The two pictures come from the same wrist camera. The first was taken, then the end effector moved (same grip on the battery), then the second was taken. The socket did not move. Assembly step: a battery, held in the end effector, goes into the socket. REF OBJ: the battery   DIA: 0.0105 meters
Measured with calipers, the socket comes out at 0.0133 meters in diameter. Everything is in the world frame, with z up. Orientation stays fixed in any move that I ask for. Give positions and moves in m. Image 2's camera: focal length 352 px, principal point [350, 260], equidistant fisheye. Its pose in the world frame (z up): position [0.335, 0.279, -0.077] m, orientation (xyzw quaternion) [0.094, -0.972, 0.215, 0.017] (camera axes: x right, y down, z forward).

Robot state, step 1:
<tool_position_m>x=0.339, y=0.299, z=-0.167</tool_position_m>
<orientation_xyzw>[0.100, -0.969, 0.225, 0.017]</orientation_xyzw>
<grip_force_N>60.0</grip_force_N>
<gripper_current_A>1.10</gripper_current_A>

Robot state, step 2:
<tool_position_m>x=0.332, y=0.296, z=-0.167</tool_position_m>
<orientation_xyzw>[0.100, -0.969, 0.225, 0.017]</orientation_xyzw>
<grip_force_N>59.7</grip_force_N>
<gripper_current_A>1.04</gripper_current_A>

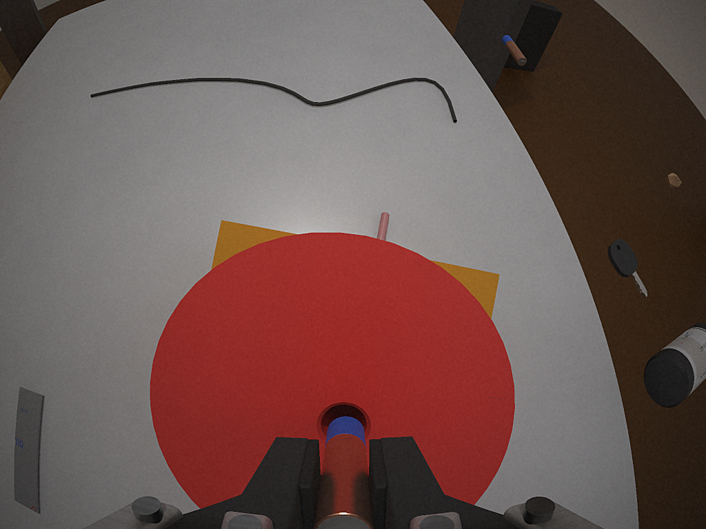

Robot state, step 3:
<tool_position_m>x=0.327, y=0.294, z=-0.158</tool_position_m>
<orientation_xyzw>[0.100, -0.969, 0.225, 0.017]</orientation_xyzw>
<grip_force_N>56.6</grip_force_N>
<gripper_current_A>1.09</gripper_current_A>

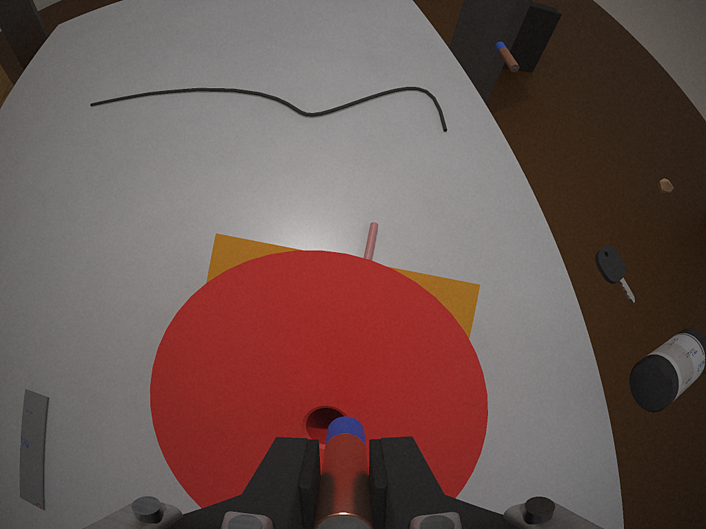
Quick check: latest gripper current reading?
1.09 A
